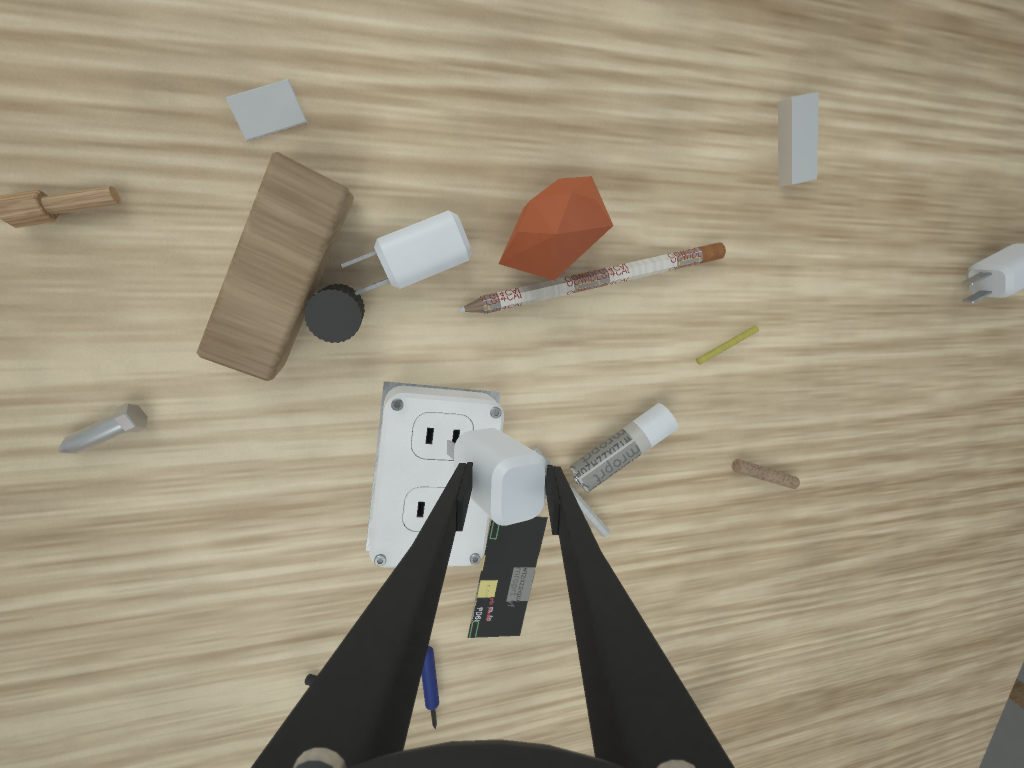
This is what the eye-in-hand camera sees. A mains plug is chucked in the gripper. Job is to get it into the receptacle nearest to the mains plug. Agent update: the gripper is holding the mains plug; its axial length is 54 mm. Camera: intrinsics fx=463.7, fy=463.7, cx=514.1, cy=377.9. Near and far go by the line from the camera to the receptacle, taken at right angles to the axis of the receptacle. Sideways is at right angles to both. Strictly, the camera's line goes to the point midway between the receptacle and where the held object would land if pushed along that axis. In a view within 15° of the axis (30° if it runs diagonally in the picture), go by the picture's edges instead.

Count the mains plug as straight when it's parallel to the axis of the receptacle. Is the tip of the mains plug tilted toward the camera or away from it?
toward

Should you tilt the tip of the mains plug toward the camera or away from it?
away

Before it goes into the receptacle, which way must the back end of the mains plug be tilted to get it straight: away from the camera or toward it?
The back end must be tilted 7° toward the camera.

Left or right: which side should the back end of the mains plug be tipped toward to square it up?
Left

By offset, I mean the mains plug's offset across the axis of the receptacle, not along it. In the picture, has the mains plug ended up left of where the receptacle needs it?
No

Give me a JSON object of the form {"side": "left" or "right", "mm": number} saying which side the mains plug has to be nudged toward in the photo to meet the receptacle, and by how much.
{"side": "left", "mm": 6.2}

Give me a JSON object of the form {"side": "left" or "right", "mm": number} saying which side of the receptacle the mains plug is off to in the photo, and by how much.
{"side": "right", "mm": 6.2}

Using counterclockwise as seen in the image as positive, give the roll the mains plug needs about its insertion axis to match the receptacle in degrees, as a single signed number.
-7

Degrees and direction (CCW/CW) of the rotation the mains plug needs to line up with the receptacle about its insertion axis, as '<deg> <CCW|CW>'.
7 CW

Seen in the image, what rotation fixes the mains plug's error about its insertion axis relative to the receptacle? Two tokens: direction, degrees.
clockwise 7
